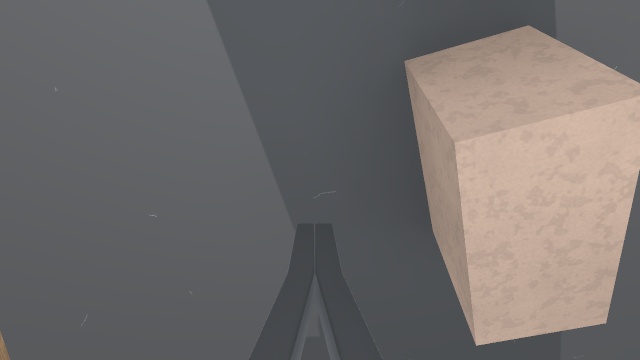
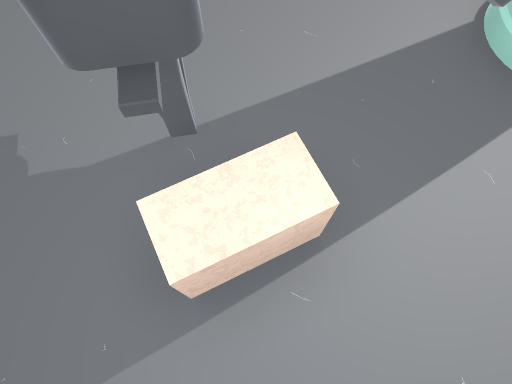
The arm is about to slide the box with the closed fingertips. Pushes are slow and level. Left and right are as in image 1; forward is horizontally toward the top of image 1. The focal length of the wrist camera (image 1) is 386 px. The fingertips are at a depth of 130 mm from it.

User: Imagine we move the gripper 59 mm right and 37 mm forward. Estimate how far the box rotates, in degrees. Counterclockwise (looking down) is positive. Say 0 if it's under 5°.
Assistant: -37

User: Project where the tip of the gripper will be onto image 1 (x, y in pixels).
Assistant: (522, 140)

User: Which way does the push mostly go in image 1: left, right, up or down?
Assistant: right
